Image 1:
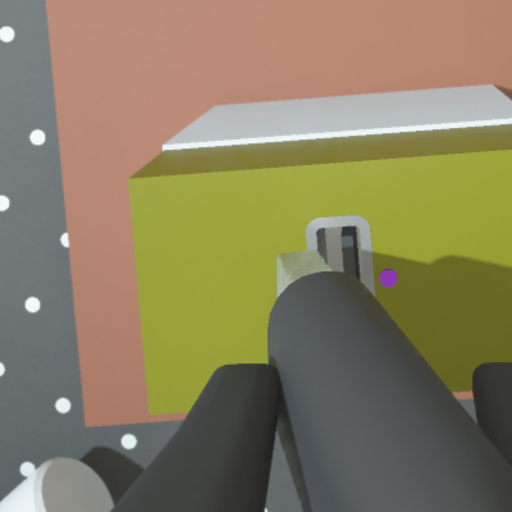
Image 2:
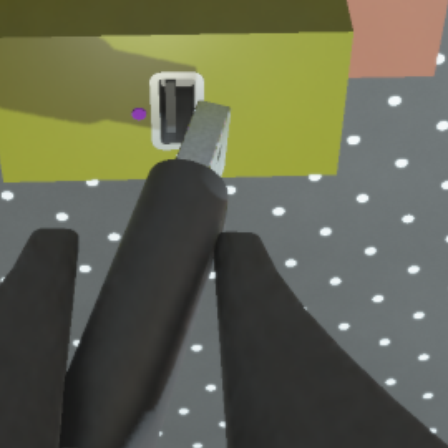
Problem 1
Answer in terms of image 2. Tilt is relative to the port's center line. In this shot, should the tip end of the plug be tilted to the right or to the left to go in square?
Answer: It should be tilted to the left.
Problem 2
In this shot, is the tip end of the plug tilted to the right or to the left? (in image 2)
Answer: It's tilted to the right.
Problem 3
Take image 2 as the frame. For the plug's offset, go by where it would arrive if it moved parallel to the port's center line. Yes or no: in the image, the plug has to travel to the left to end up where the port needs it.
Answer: Yes
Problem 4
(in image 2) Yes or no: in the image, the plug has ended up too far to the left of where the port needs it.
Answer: No
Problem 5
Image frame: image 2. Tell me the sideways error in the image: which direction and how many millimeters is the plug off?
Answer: Right, 4.6 mm
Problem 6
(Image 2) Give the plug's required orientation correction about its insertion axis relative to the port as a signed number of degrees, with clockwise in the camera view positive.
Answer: -4°
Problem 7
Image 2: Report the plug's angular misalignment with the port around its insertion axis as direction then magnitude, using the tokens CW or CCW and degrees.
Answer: CW 4
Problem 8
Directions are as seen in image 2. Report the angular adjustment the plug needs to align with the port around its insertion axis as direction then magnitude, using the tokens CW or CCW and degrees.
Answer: CCW 4
